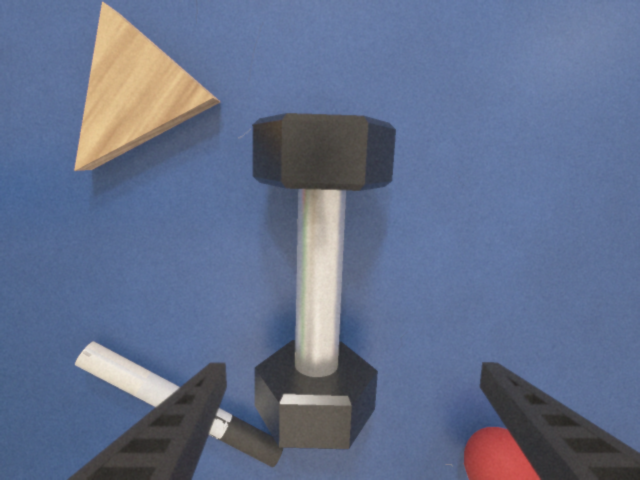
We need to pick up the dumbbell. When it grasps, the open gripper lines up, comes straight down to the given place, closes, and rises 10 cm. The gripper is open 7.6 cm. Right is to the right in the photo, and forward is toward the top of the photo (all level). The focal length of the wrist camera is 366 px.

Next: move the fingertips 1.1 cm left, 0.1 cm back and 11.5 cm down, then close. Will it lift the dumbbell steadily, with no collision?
Yes.

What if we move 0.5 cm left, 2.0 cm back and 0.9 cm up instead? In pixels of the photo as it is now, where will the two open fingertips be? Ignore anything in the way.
[205, 456] and [471, 456]

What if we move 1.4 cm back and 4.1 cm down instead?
[252, 346] and [435, 346]
